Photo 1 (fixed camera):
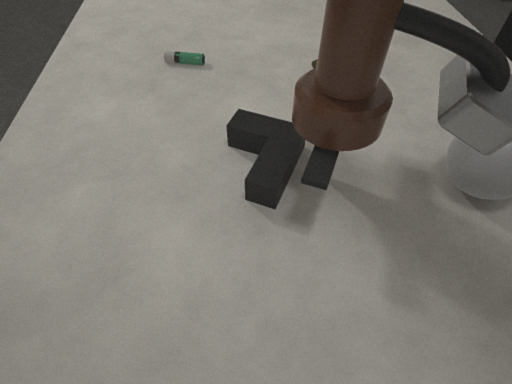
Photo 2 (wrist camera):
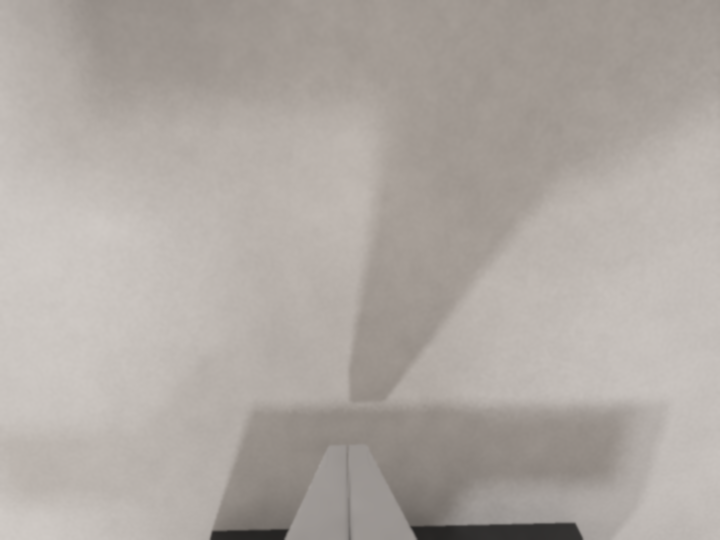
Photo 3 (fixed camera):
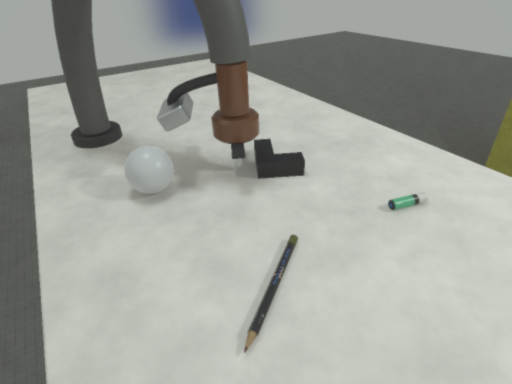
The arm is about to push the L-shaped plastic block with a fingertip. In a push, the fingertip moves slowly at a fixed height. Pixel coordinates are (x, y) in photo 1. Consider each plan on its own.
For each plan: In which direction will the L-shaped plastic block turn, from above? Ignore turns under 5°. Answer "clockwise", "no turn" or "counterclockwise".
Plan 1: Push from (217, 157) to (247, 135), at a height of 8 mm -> clockwise
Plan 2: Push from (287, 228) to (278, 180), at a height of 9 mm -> clockwise
